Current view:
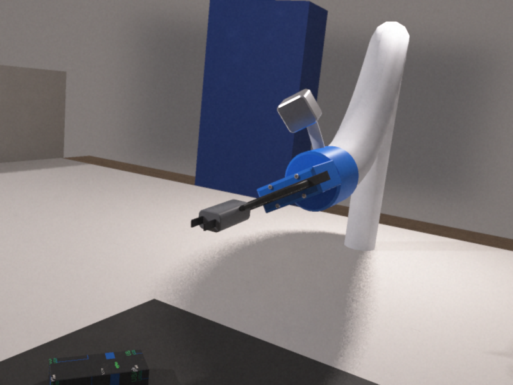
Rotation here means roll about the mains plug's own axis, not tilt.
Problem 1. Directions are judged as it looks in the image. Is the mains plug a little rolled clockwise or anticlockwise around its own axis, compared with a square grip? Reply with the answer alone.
clockwise
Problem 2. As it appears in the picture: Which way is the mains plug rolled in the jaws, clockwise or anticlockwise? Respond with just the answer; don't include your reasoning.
clockwise
